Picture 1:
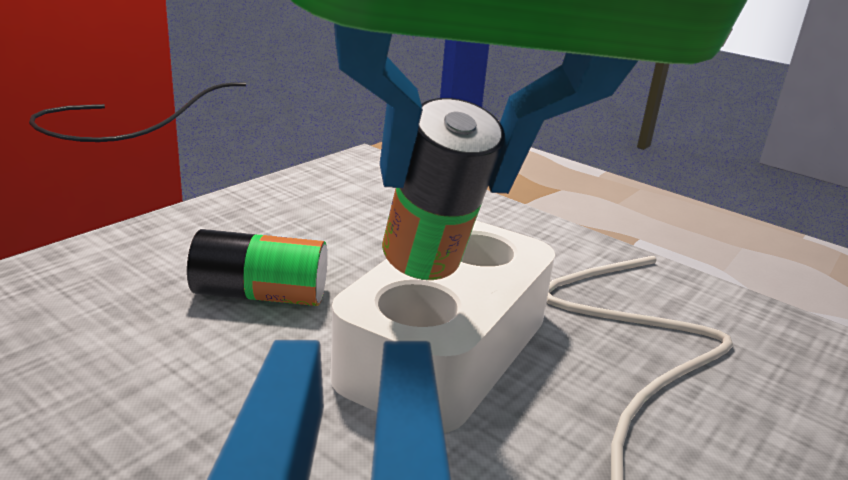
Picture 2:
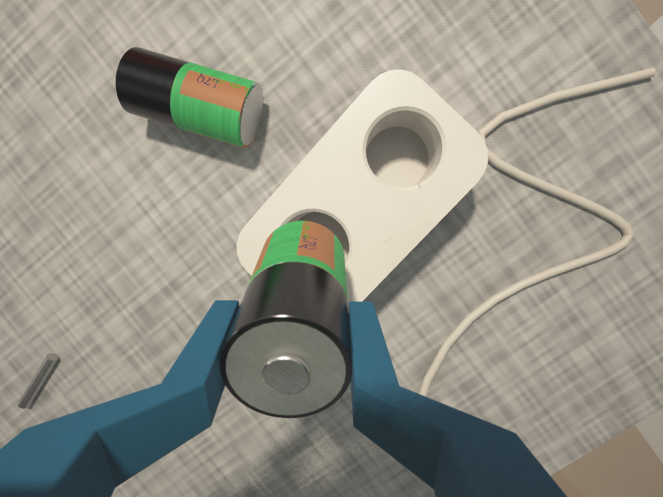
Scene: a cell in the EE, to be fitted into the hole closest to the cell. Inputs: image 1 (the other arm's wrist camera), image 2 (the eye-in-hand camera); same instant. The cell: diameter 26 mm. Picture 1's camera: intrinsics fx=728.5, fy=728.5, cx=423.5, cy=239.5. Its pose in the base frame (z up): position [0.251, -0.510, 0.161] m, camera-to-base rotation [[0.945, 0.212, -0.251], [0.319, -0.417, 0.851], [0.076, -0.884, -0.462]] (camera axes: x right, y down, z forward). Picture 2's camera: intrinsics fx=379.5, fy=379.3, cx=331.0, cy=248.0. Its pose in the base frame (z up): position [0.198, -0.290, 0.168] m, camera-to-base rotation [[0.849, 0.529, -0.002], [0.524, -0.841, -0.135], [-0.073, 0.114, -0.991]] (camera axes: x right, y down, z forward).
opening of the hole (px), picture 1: (418,302)
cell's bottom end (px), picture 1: (421,250)
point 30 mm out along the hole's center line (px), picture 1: (425,221)
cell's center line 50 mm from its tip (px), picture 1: (459,124)
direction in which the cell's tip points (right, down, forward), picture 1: [-0.21, 0.70, 0.69]
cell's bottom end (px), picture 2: (303,258)
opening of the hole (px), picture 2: (312,248)
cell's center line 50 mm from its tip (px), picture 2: (285,371)
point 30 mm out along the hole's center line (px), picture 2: (300,260)
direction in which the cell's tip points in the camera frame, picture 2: [0.00, -0.42, 0.91]
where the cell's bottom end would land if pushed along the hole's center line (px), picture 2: (311,251)
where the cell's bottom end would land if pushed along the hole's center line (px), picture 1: (417,303)

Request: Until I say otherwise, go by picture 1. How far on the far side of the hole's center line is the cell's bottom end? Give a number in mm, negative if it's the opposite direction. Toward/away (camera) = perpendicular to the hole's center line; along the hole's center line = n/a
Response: -1

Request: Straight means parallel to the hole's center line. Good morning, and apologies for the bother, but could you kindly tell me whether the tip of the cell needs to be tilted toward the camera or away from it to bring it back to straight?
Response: Toward

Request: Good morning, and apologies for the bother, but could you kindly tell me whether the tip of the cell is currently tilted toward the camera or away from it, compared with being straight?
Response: Away
